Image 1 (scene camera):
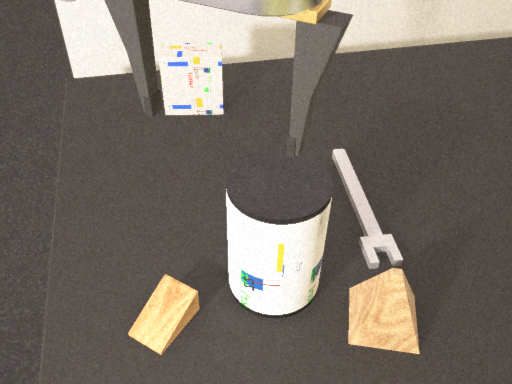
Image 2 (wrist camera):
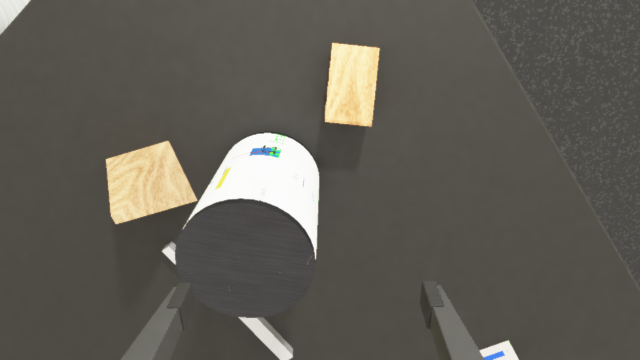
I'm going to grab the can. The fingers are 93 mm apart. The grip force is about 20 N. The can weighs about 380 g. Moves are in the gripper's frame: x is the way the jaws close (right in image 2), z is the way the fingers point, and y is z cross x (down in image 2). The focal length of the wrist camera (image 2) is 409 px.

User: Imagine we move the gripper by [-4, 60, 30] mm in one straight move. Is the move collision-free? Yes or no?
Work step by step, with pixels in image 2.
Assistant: Path of the gripper's tip: [306, 293] to [306, 343]
Height above the table: 154 mm to 124 mm
Nothing is in the way.
Answer: Yes

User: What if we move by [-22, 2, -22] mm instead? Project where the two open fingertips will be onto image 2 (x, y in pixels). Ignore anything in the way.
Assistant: [116, 340] and [370, 339]

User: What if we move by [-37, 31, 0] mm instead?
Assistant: [123, 349] and [330, 348]
